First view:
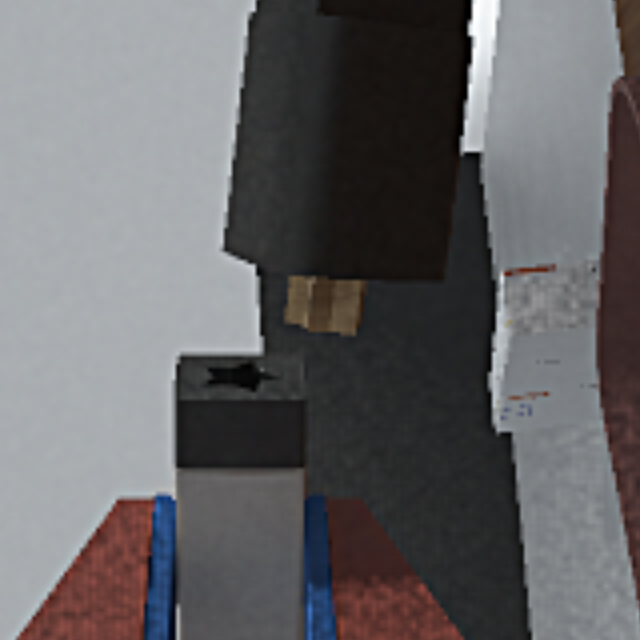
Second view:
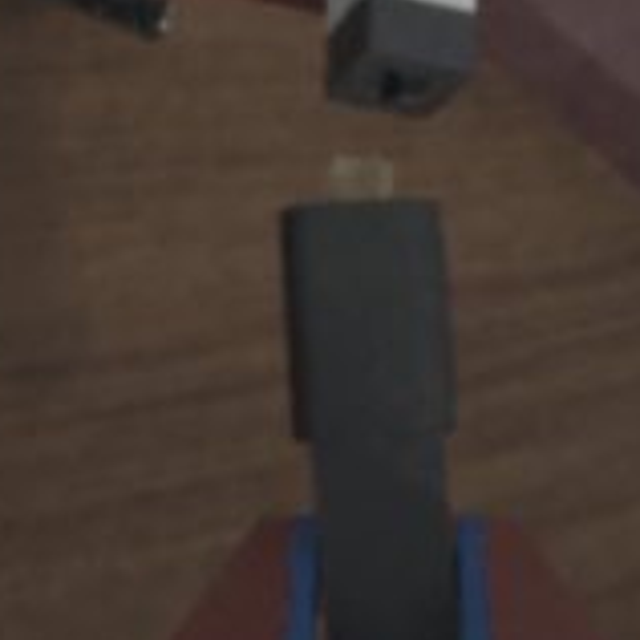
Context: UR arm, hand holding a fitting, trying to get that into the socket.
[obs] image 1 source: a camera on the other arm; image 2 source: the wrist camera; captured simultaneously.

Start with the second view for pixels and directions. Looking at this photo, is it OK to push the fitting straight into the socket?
Not yet. Tilt the fitting's rear end 5° left and 9° to the near side, pivoting on its tip. Twist it 24° clockwise, as seen from its rear end. Move the fitting 3.4 mm right and 5.9 mm to the near side. Then guide it straight in.
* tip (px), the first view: (325, 327)
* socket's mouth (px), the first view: (240, 375)
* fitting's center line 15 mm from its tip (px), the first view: (347, 140)
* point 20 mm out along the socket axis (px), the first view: (240, 134)
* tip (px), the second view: (356, 161)
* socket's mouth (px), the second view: (398, 87)
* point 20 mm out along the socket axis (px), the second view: (394, 312)
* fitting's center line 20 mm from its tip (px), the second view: (372, 388)
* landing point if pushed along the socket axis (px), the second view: (358, 115)
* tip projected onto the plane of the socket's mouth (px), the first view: (324, 379)
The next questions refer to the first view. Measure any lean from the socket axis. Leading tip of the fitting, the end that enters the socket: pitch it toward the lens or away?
Away
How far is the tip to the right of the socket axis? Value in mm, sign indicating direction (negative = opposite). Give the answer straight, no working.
6.8
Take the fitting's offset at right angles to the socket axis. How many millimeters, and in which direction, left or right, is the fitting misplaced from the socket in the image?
6.8 mm, right
